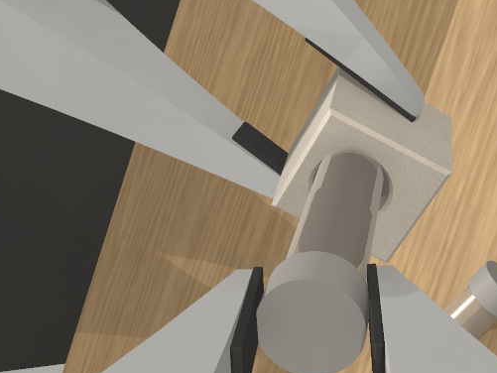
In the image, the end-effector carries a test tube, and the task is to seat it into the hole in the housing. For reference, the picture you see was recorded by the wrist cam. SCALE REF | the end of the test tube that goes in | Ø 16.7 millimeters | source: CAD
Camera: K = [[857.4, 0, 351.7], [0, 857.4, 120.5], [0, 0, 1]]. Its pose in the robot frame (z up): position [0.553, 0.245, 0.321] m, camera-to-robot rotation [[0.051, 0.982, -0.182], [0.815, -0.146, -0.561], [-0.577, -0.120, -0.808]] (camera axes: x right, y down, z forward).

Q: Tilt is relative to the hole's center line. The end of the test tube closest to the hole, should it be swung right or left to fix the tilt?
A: It should be swung left.

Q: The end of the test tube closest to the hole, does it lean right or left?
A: It leans right.

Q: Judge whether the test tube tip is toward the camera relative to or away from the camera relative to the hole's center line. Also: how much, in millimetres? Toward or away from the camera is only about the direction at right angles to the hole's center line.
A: 4.7 mm toward

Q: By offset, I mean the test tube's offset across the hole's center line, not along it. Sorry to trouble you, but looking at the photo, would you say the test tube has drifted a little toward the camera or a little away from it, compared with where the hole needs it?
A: toward

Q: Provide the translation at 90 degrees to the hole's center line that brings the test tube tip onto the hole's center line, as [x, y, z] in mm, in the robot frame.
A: [3.7, -2.0, -2.1]

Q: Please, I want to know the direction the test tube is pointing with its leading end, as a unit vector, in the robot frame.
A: [-0.49, -0.40, -0.78]

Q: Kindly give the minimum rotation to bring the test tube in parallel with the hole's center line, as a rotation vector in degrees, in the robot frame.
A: [1, 7, -4]

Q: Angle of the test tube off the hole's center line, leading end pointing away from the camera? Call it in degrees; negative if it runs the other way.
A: 8
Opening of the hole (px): (350, 189)
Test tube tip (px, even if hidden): (350, 176)
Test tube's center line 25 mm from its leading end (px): (339, 219)
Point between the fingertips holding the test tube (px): (315, 288)
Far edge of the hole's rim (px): (344, 221)
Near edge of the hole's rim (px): (356, 156)
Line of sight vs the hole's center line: 32°
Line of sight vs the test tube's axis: 24°
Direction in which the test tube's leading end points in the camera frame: [0.10, -0.33, 0.94]
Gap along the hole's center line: 1.2 mm
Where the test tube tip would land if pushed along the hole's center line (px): (351, 173)
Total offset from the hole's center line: 4.7 mm
